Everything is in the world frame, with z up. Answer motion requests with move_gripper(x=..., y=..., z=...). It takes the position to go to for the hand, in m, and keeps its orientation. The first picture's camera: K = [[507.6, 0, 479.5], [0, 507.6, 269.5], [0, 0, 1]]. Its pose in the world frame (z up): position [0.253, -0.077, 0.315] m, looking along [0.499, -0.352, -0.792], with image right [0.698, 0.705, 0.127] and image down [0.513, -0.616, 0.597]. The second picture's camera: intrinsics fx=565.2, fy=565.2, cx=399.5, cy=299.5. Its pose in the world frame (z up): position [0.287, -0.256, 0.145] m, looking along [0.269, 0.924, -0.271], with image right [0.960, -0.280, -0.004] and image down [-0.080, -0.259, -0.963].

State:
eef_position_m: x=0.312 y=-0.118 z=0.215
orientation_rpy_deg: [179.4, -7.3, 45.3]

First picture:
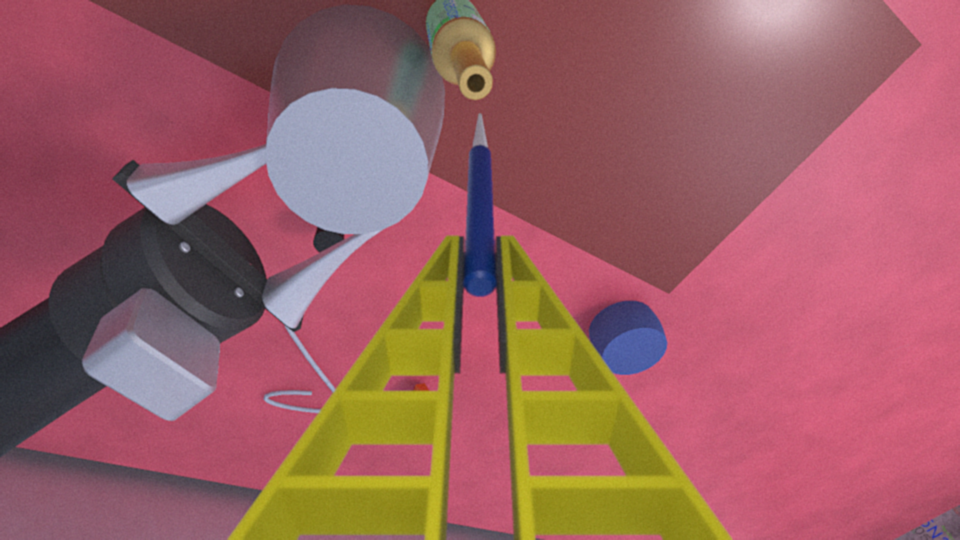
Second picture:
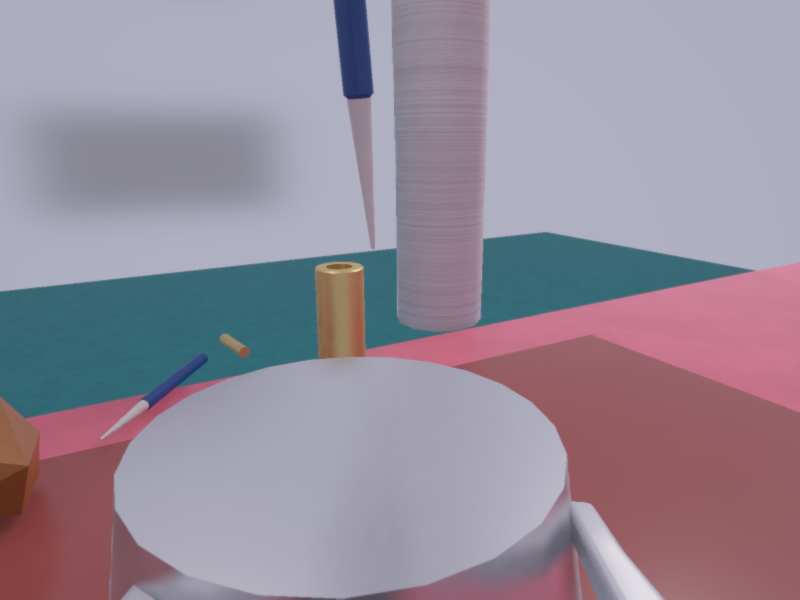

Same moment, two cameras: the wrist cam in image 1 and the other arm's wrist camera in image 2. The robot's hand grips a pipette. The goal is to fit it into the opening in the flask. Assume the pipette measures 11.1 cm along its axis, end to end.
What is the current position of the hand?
x=0.312 y=-0.118 z=0.215
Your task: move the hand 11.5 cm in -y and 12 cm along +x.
move_gripper(x=0.432, y=-0.233, z=0.215)
